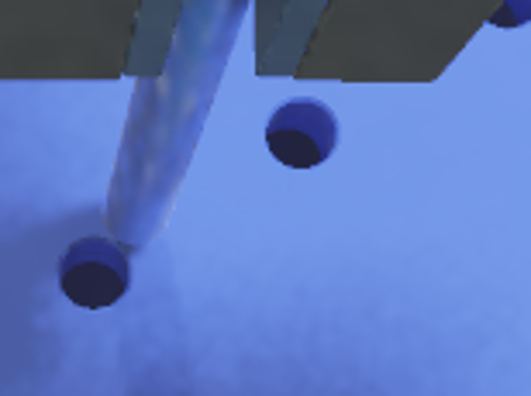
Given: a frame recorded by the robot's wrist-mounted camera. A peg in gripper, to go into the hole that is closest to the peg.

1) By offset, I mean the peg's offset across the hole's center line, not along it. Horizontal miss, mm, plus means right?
2.0 mm

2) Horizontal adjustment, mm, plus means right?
-2.0 mm

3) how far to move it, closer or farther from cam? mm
closer, 3.9 mm

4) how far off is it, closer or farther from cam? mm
farther, 3.9 mm

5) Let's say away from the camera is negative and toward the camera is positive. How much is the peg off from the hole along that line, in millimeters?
-3.9 mm

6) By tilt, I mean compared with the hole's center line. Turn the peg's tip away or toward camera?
away

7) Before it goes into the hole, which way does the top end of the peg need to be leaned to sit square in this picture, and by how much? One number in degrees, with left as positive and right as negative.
2.1°
